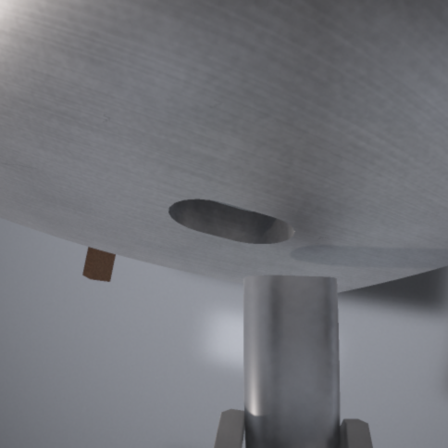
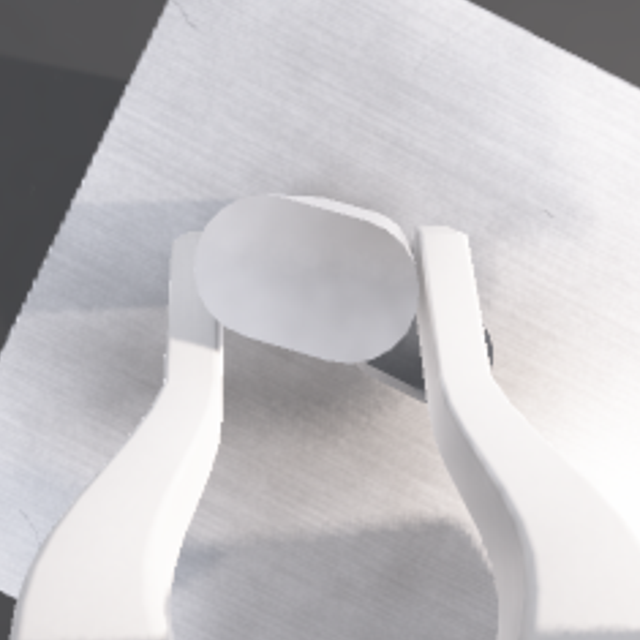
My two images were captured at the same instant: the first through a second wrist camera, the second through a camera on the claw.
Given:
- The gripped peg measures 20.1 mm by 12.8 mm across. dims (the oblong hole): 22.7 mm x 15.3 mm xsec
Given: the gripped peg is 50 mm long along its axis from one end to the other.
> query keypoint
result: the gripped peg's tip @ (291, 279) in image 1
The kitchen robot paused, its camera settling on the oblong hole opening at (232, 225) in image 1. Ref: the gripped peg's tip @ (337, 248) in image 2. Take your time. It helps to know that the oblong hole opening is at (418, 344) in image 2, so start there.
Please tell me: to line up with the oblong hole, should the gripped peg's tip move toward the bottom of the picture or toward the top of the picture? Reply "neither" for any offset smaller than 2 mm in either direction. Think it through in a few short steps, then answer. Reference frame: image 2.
Tip at (337, 248), oblong hole at (418, 344)
Gap along the axis ≈ 5.5 mm
Pushed straight in, it lands at (337, 243)
Its miss has a component of 99.7 px toward the top of the picture
Scale that way ≈ 6.71 px/mm
Offset = 99.7 / 6.71 = 14.9 mm
=> Down
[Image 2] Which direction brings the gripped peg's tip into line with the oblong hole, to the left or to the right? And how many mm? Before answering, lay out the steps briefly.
Tip at (337, 248), oblong hole at (418, 344)
Gap along the axis ≈ 5.5 mm
Pushed straight in, it lands at (337, 243)
Its miss has a component of 82.4 px to the left
Scale that way ≈ 6.83 px/mm
Offset = 82.4 / 6.83 = 12.1 mm
=> Right, 12.1 mm
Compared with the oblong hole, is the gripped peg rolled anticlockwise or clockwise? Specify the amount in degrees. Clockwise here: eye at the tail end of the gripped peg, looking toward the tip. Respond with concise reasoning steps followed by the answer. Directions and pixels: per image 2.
Across its tip, its midline runs from (270, 229) to (406, 268)
Matched to the oblong hole, that would run from (275, 216) to (401, 281)
So it's rolled about 12° anticlockwise
=> Anticlockwise, 12 deg
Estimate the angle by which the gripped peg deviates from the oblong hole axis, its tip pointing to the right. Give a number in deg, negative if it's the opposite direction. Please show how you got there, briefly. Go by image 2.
Tip at (337, 248)
50 mm back along its center line: (305, 278)
If it were straight, that would be at (345, 326)
The difference has a component of 40.1 px to the left
At about 11.37 px/mm, that's 40.1 / 11.37 = 3.5 mm
Its tail end leans asin(3.5 / 50) = 4° that way, so its tip points to the right
=> +4
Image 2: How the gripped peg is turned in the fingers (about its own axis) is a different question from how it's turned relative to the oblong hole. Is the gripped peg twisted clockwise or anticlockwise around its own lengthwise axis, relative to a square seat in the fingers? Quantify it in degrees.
Clockwise, 17 deg
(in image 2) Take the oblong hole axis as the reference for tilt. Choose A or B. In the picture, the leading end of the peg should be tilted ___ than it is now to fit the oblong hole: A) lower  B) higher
B
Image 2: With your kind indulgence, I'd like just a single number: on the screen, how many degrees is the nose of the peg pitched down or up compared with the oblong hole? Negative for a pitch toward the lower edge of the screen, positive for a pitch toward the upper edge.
-5°
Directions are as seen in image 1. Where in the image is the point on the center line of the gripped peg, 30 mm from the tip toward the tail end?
(293, 418)
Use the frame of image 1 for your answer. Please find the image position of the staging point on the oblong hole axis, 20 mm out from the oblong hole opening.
(219, 342)
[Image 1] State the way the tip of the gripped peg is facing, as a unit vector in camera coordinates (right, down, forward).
[-0.01, -0.93, 0.37]
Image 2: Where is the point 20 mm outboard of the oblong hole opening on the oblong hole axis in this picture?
(434, 381)
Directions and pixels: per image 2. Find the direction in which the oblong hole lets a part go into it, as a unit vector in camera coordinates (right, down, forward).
[0.04, -0.11, 0.99]
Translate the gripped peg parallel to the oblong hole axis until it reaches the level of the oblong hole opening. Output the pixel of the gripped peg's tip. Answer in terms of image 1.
(292, 255)
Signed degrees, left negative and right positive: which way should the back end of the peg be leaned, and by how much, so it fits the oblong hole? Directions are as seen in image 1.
-4°
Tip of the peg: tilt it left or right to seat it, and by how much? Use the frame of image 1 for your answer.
Right by 4°
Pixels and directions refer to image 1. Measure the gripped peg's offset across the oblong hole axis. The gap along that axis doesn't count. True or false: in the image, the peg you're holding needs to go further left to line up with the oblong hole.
True
